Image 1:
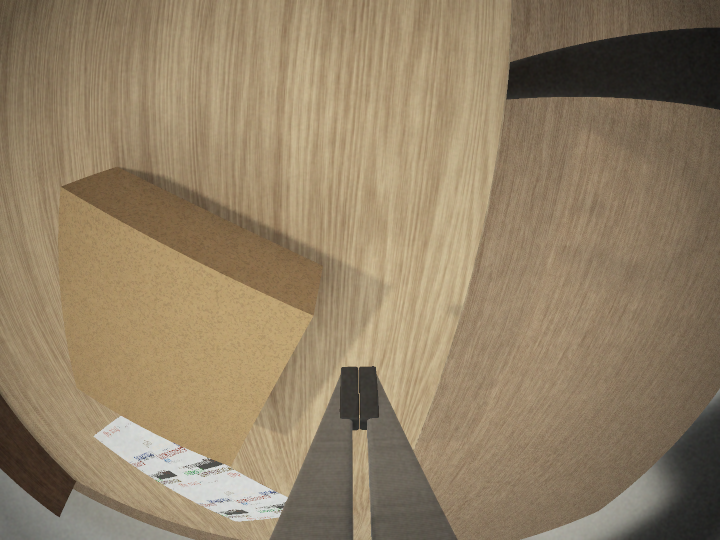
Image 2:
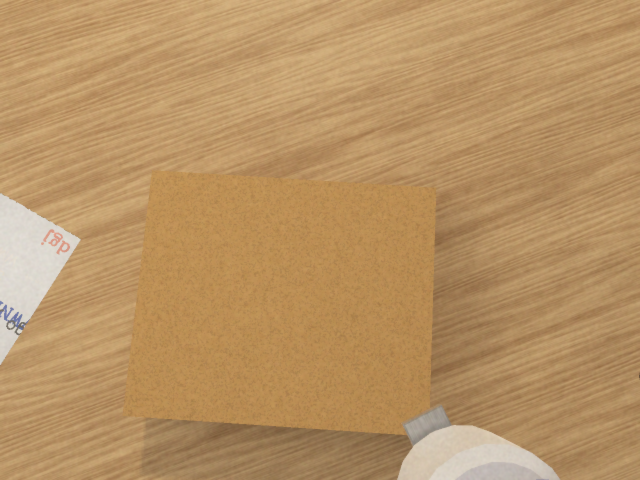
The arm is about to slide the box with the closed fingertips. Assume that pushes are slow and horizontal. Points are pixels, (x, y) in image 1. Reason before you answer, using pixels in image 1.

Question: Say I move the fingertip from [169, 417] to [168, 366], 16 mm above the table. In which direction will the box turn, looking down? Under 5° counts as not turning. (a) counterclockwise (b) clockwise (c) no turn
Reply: Center of mass: [165, 342]
Looking along the push, its line passes 2 mm left of the center of mass.
That leaves almost no lever to turn it.
Answer: c
